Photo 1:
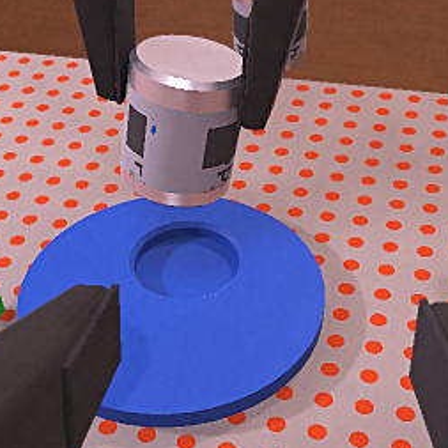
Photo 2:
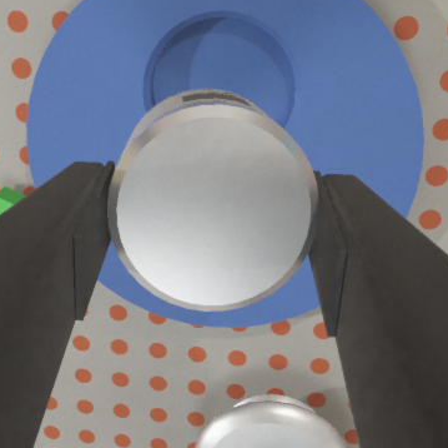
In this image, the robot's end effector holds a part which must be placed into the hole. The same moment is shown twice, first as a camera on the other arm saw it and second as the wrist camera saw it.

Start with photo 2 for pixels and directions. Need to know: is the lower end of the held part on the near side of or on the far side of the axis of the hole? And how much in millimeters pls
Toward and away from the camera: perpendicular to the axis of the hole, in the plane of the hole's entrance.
Far side, 7.7 mm
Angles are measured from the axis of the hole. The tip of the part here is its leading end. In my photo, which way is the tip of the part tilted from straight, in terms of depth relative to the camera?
Away from the camera
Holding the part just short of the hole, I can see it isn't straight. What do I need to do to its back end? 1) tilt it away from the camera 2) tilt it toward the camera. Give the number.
1
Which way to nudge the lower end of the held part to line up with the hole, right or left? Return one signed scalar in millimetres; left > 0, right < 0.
3.3
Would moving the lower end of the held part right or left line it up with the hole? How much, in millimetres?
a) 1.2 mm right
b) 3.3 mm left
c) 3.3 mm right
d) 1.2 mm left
b
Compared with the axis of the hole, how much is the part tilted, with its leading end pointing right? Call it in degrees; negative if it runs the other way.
-5
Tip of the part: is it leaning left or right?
Left.
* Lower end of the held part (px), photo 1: (174, 180)
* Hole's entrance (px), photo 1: (186, 258)
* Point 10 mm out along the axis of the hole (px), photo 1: (184, 239)
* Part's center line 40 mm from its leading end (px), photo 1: (188, 75)
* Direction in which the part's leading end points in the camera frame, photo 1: [-0.14, 0.72, 0.68]
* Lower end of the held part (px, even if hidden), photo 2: (204, 169)
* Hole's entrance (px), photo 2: (220, 93)
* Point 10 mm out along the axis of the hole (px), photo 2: (217, 101)
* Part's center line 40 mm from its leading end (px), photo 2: (211, 206)
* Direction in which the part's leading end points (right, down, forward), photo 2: [0.03, -0.26, 0.97]
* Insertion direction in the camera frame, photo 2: [0.18, -0.40, 0.90]
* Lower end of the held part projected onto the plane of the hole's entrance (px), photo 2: (222, 120)
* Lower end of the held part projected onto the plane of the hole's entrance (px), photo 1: (182, 271)
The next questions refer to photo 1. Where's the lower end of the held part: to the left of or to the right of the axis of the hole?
Left
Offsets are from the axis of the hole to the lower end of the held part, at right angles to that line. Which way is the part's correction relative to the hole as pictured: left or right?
Right
